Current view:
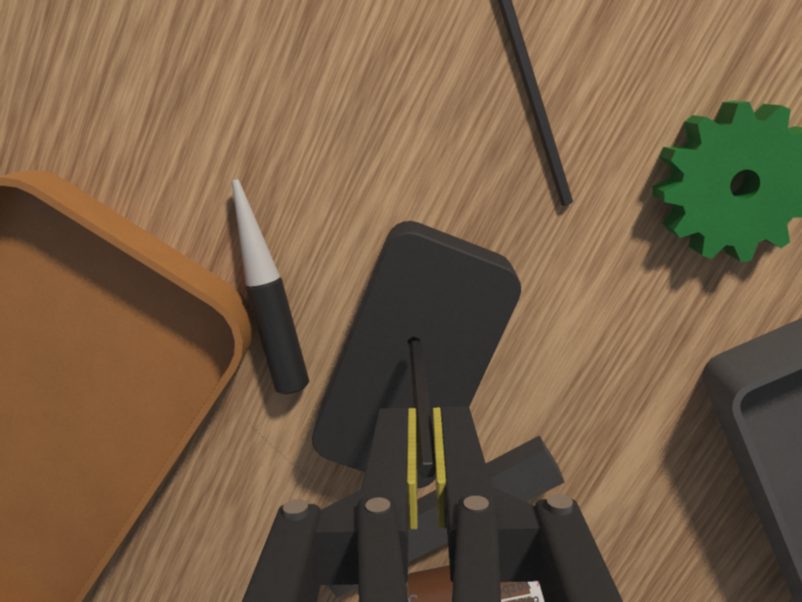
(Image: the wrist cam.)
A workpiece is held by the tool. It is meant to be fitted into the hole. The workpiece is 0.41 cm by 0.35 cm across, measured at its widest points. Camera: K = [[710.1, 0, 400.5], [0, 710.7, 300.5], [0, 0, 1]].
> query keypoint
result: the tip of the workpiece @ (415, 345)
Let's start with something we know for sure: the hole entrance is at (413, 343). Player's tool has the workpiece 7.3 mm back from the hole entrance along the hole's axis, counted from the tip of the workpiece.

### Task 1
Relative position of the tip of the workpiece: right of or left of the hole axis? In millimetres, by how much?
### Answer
Right, 0.5 mm
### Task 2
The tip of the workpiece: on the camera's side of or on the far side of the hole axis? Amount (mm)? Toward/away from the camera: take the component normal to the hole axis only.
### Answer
Camera's side, 1.8 mm
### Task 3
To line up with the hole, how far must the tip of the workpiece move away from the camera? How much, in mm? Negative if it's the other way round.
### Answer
1.8
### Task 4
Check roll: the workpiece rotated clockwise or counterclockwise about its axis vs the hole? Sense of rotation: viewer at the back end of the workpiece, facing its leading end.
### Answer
Counterclockwise
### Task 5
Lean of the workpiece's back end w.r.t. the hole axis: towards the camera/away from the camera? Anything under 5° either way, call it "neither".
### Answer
neither
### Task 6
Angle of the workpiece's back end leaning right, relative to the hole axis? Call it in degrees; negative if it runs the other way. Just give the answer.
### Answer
2
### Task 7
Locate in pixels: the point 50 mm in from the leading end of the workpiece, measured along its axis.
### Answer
(422, 413)
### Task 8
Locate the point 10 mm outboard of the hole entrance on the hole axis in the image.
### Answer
(414, 354)
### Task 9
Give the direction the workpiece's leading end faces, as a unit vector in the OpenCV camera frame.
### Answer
[-0.01, -0.28, 0.96]
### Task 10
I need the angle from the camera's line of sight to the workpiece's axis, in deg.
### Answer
20°
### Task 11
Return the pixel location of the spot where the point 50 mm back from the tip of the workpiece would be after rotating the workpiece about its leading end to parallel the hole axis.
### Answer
(417, 417)
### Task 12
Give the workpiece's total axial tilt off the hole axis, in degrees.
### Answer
2°
